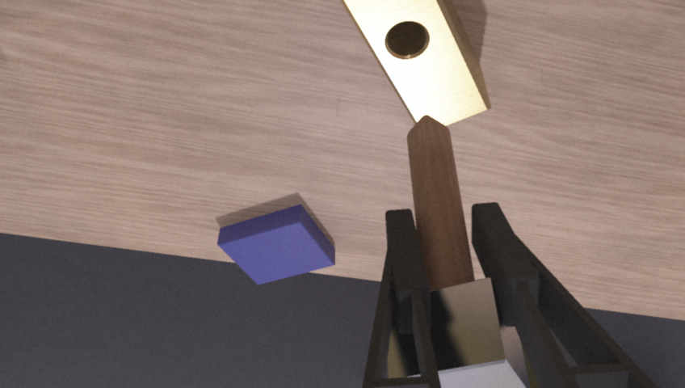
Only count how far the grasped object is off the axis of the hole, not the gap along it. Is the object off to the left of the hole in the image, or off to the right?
It's off to the right.
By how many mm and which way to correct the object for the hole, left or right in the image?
2.5 mm left
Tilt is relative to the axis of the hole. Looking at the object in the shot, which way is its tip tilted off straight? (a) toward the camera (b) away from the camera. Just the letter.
a
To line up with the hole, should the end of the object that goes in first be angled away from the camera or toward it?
away
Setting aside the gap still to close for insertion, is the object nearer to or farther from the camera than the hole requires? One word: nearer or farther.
farther
